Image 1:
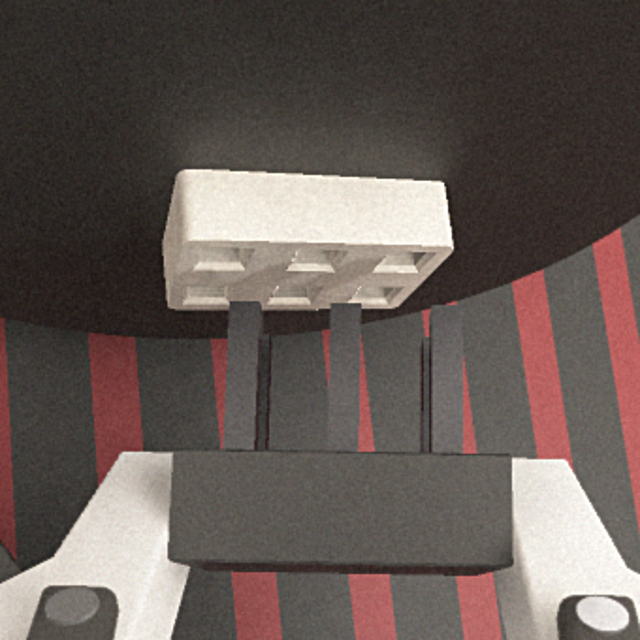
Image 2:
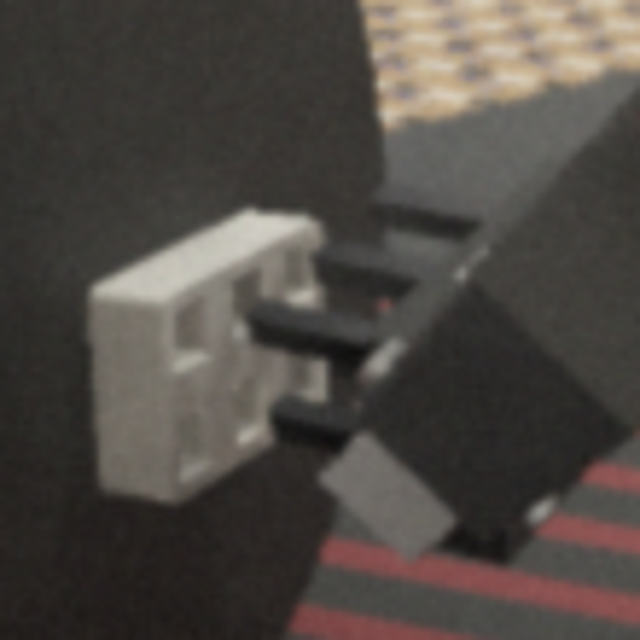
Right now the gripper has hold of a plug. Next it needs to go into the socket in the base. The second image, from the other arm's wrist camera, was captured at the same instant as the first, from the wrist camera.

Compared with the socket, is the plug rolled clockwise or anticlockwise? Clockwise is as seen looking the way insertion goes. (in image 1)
Anticlockwise
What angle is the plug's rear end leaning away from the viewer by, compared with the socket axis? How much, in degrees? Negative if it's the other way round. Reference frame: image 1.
-1
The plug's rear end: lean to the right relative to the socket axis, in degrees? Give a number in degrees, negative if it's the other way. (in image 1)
-8
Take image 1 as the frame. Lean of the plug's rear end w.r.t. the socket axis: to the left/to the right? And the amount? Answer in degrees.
Left, 8°
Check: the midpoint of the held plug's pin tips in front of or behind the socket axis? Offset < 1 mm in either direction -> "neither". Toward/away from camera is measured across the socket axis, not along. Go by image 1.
In front
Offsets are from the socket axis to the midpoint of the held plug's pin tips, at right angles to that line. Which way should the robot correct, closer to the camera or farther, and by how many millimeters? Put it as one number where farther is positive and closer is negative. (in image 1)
+4.4 mm
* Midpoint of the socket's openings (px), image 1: (305, 279)
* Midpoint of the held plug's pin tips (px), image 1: (346, 325)
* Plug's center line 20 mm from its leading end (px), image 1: (343, 480)
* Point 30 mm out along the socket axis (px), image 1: (330, 499)
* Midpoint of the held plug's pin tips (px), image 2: (330, 308)
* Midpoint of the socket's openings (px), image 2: (249, 356)
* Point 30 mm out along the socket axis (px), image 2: (504, 394)
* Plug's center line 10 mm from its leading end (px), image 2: (409, 325)
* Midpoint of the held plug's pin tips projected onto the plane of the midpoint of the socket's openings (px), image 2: (261, 299)
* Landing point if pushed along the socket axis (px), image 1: (338, 262)
